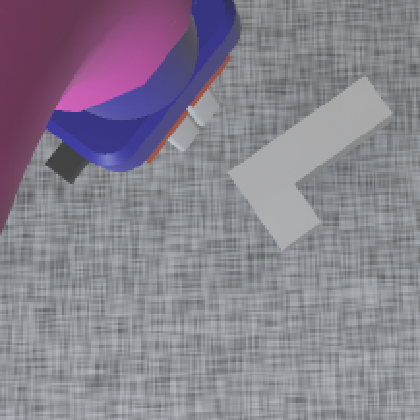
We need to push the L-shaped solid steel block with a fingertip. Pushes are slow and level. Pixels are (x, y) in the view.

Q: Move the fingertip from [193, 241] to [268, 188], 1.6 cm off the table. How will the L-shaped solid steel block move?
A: It slides along with almost no turn.
